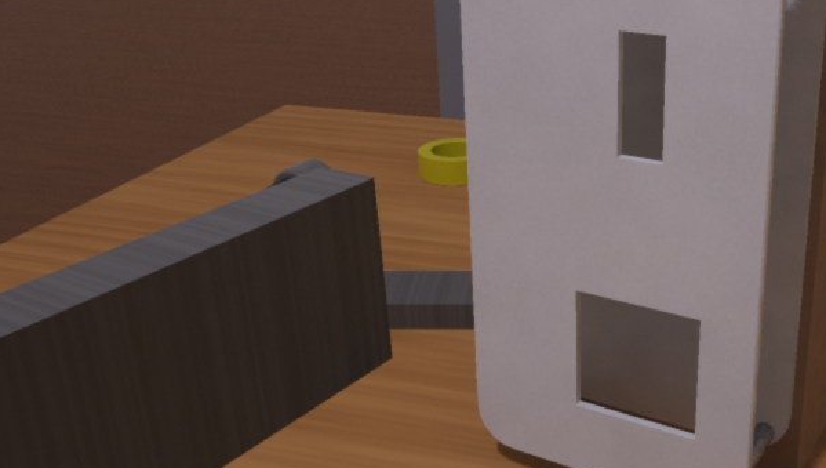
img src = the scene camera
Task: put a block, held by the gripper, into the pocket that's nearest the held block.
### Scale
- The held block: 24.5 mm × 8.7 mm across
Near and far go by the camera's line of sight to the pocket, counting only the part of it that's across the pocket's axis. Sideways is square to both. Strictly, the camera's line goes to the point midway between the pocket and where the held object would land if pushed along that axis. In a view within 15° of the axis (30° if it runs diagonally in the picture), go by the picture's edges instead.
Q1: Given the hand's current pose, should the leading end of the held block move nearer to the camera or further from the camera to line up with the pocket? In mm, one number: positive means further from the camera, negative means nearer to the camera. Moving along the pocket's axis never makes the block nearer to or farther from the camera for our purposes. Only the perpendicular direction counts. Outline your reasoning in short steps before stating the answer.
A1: Tip at (359, 262), pocket at (640, 98)
Gap along the axis ≈ 86.5 mm
Pushed straight in, it lands at (648, 99)
Its miss has a component of 5.7 px nearer to the camera
Scale that way ≈ 4.49 px/mm
Offset = 5.7 / 4.49 = 1.3 mm
Answer: 1.3
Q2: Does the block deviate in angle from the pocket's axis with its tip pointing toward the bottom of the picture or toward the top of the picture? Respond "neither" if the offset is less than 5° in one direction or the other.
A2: neither
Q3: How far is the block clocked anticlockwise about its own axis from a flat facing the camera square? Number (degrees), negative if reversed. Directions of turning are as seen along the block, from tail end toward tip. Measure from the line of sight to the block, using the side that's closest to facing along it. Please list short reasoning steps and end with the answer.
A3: Across its tip, its midline runs from (349, 171) to (369, 348)
Square to the camera, that would run from (314, 176) to (405, 348)
So it's rolled about 31° clockwise
Answer: -31
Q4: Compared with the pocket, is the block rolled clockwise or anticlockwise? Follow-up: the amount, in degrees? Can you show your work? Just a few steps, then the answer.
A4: Across its tip, its midline runs from (349, 171) to (369, 348)
Matched to the pocket, that would run from (351, 171) to (367, 348)
So it's rolled about 2° anticlockwise
Answer: Anticlockwise, 2°
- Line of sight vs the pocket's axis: 29°
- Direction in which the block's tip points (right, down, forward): [0.52, -0.32, 0.79]
